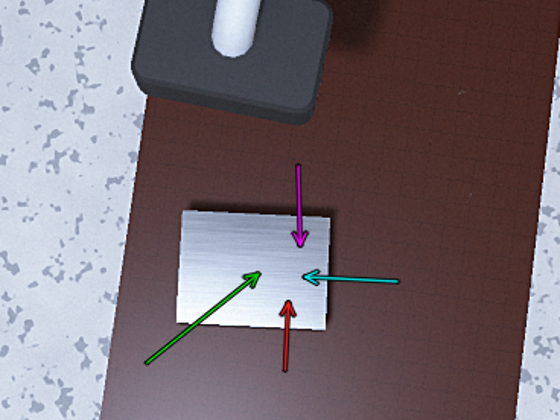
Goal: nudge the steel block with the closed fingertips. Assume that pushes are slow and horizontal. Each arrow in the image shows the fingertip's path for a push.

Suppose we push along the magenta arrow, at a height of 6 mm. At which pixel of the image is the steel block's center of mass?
(253, 272)

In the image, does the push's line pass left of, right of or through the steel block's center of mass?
Right of it

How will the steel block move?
It slides, and turns clockwise by about 15° (seen from above).
